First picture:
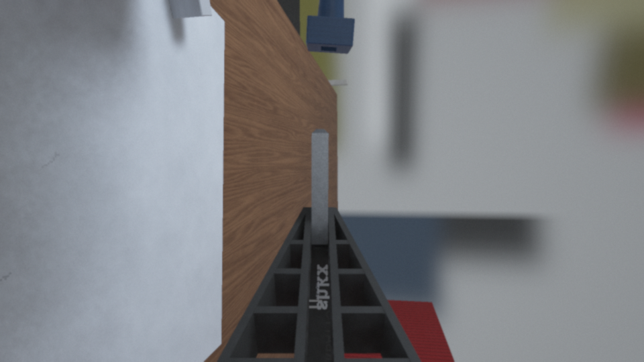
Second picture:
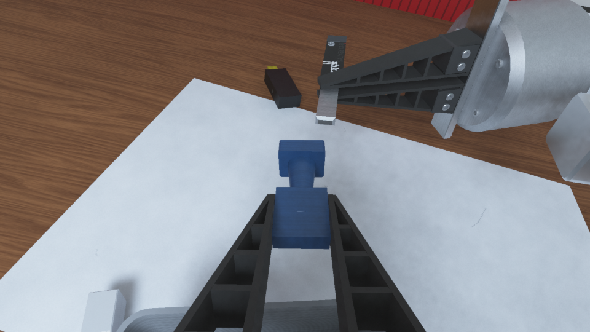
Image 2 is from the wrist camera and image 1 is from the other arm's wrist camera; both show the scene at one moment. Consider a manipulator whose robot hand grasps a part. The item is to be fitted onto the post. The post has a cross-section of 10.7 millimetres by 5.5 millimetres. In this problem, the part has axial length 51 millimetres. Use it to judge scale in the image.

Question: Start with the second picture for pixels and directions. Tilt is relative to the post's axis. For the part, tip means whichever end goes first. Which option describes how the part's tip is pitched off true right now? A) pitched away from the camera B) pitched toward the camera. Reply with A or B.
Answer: A

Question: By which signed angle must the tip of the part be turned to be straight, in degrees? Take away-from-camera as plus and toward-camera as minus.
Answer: -4°

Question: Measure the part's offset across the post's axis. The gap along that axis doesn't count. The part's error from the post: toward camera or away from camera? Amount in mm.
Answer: Toward camera, 2 mm.

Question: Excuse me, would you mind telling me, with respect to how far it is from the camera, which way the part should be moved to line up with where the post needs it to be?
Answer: Farther from the camera

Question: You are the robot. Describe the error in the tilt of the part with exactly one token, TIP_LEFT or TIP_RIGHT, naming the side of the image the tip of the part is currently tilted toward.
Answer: TIP_LEFT

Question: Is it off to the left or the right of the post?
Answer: left
